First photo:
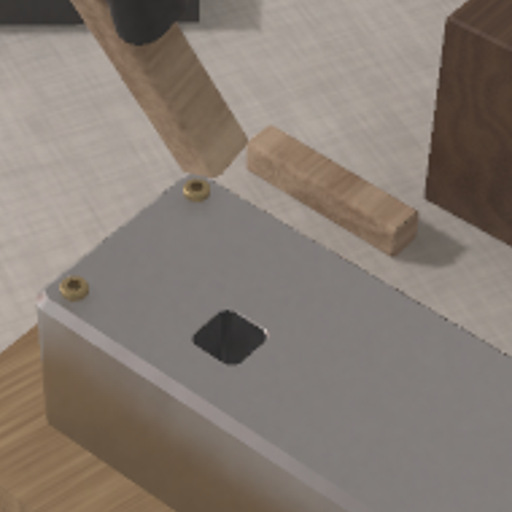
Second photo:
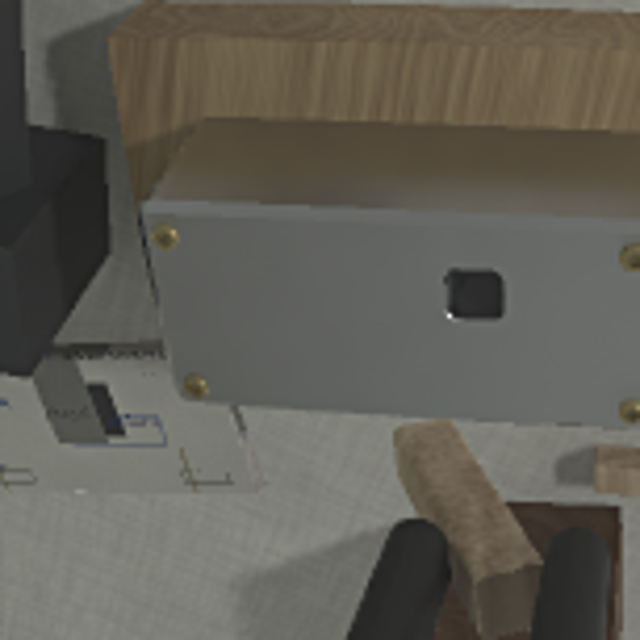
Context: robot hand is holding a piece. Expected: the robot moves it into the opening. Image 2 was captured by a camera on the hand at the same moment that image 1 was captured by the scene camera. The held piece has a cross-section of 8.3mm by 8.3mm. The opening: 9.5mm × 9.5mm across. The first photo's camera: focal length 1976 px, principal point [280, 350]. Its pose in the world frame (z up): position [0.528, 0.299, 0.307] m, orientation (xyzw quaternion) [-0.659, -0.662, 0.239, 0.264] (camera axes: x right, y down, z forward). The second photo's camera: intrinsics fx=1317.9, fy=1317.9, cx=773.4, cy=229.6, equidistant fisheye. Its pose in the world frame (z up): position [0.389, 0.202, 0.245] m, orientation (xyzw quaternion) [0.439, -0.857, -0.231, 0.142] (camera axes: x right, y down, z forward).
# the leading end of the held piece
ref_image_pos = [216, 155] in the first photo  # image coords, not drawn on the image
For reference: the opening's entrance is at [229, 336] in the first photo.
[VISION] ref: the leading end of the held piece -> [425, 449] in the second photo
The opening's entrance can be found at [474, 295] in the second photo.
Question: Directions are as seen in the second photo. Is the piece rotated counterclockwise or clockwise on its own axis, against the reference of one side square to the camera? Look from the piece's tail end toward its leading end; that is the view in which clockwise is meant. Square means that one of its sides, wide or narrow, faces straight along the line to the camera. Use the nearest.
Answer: clockwise
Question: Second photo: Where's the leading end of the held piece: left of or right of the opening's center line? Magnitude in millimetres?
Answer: left, 1.3 mm
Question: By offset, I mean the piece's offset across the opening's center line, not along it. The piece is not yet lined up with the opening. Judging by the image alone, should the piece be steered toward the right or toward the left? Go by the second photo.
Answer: Toward the right
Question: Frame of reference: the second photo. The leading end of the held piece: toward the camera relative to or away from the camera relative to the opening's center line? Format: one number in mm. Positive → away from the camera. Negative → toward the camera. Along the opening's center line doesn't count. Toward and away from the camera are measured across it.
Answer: -4.0
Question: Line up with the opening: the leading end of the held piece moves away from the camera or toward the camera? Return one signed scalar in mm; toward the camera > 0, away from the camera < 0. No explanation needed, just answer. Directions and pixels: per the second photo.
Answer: -4.0
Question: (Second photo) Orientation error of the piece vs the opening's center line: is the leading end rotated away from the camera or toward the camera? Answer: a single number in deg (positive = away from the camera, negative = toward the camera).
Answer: 20.9
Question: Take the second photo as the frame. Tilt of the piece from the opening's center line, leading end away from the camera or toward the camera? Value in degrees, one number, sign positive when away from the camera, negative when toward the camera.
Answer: 20.9
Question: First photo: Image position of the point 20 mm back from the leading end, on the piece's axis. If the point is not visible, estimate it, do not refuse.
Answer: [148, 50]
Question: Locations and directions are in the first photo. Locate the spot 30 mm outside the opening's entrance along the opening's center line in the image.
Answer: [232, 200]
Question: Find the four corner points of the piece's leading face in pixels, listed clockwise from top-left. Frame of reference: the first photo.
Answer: [213, 132], [253, 139], [218, 180], [179, 172]
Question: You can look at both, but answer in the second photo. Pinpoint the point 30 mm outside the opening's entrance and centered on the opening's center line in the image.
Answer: [443, 416]
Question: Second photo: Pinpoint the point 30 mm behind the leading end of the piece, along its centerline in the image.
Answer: [490, 562]
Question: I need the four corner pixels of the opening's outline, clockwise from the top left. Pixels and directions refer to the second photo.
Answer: [442, 269], [502, 271], [505, 321], [446, 318]
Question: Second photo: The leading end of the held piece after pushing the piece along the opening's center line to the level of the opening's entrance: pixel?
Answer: [471, 273]
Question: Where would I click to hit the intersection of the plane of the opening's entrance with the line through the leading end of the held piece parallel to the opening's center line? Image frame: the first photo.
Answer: [213, 352]
